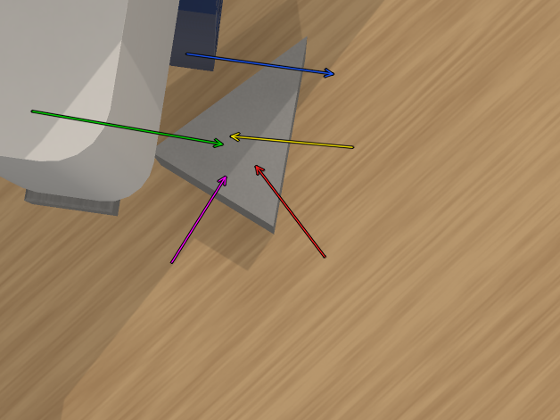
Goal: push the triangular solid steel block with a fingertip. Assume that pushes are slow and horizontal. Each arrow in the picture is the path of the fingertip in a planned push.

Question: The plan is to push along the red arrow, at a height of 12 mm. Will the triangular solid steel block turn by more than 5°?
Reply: Yes
